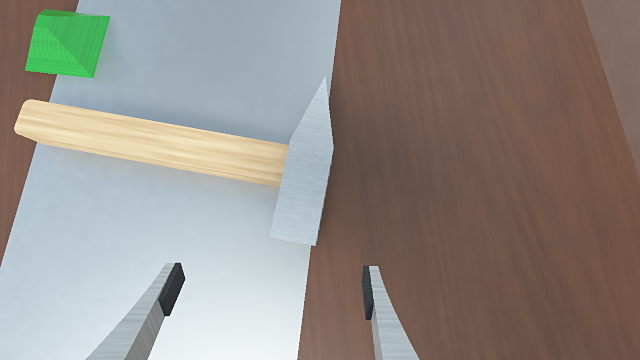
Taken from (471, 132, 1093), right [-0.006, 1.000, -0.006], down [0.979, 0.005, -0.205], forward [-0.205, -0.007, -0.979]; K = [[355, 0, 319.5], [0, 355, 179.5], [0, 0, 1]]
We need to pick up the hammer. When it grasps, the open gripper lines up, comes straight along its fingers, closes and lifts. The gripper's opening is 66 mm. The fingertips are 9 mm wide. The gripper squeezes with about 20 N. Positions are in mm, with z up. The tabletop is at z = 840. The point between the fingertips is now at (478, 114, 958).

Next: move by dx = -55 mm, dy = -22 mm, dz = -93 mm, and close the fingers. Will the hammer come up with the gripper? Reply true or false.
false

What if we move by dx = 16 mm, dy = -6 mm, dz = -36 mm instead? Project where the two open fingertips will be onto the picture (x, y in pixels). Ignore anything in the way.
(198, 302) and (341, 304)

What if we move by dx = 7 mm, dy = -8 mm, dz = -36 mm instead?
(193, 282) and (335, 284)

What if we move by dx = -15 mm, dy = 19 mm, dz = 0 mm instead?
(237, 229) and (412, 232)

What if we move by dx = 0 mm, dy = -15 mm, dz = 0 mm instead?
(144, 270) and (322, 272)

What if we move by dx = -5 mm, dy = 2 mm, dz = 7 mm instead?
(183, 257) and (370, 259)

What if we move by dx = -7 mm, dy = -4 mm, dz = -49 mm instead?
(214, 252) and (343, 254)

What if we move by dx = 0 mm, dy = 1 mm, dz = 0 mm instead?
(187, 270) and (365, 273)

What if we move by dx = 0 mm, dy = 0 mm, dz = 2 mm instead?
(181, 270) and (362, 273)
